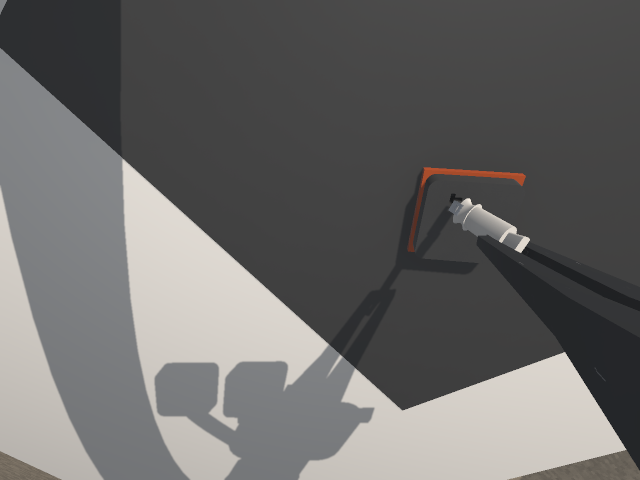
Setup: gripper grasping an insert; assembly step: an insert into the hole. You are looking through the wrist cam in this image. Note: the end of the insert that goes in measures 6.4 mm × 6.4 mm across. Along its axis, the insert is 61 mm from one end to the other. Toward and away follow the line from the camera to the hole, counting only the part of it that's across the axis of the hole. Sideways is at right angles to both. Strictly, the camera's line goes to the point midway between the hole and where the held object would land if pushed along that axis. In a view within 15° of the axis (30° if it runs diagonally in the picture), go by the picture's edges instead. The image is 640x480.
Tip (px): (455, 207)
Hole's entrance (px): (456, 199)
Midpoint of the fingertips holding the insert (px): (493, 238)
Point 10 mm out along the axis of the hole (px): (460, 207)
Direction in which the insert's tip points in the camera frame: [-0.05, -0.36, 0.93]
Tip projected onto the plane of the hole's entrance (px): (453, 203)

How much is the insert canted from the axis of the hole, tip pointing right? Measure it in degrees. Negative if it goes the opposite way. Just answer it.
-13

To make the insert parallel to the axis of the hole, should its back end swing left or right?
Left

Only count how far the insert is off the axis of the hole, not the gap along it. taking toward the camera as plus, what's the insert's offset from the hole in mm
-1.9 mm

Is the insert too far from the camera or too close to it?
Too far from the camera, by 1.9 mm.

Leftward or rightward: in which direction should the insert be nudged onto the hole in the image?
Rightward

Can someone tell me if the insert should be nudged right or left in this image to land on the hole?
It should be nudged right.

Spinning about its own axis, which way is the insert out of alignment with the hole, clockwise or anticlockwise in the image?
It's out clockwise.

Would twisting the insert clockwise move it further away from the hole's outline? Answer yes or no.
Yes

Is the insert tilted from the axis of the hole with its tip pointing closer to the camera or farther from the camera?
Farther

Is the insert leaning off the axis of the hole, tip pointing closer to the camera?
No
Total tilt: 14°
